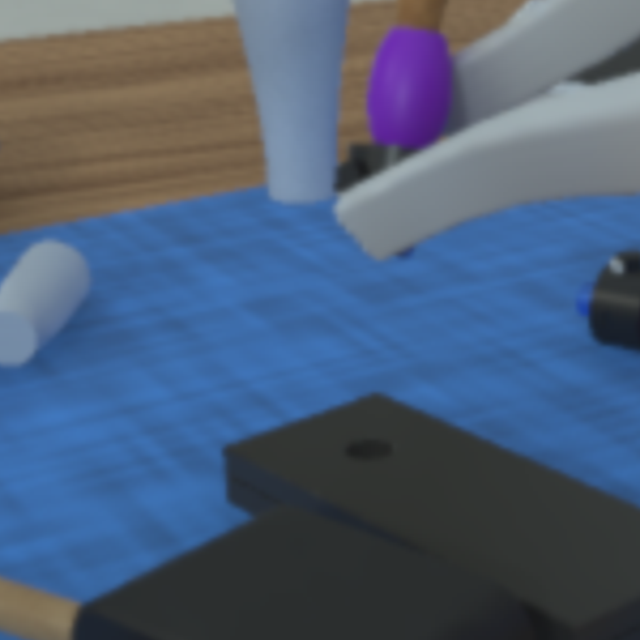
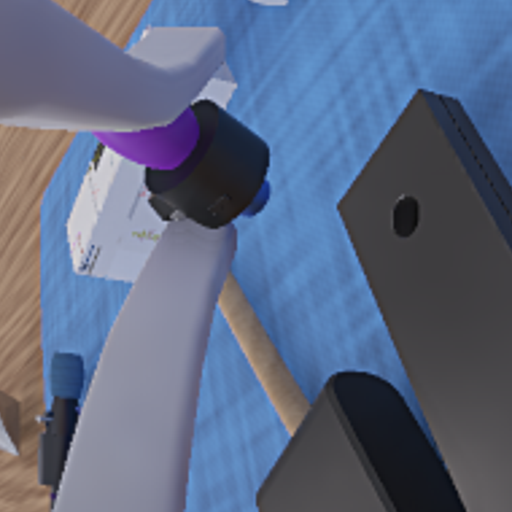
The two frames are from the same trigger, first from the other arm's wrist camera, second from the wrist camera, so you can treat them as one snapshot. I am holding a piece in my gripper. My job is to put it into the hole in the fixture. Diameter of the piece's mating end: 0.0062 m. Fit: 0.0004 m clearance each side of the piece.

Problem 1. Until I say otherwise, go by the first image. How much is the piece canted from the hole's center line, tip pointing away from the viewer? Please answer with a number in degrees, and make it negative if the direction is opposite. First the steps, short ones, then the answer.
If it were straight, the piece would be seen about 71° from end-on
It's seen about 91° from end-on
Its tail end leans 91 - 71 = 20° away from the viewer, so its tip points toward the viewer
Answer: -20
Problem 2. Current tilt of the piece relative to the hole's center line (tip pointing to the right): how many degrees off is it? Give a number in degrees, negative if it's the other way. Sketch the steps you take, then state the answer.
Tip at [389, 255]
30 mm back along its center line: [417, 34]
If it were straight, that would be at [379, 36]
The difference has a component of 39.9 px to the right
At about 7.55 px/mm, that's 39.9 / 7.55 = 5.3 mm
Its tail end leans asin(5.3 / 30) = 10° that way, so its tip points to the left
Answer: -10
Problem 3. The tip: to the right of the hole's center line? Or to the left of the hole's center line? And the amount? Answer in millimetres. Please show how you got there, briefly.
Tip at [389, 255], hole at [369, 448]
Gap along the axis ≈ 29.7 mm
Pushed straight in, it lands at [398, 453]
Its miss has a component of 28.7 px to the right
Scale that way ≈ 7.0 px/mm
Offset = 28.7 / 7.0 = 4.1 mm
Answer: 4.1 mm right
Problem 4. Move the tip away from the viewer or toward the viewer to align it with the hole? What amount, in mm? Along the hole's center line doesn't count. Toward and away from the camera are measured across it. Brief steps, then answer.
The first image: tip at [389, 255], hole at [369, 448]
The second image: tip at [255, 199], hole at [405, 216]
Let g be the gap along the axis, d the offset away from the first image's camera, and s the offset to the right in the first image
s ≈ 4.1 mm
In the first image it looks 26.1 mm out along the axis: 0.91 g + 0.41 d = 26.1
In the second image it looks 1.2 mm across the axis (down is positive): -0.98 d - 0.19 s = 1.2
Solving: g = 29.6 mm, d = -2.0 mm
Answer: 2.0 mm away
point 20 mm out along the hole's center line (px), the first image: [362, 318]
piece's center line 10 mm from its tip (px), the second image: [204, 162]
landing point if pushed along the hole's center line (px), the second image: [420, 226]
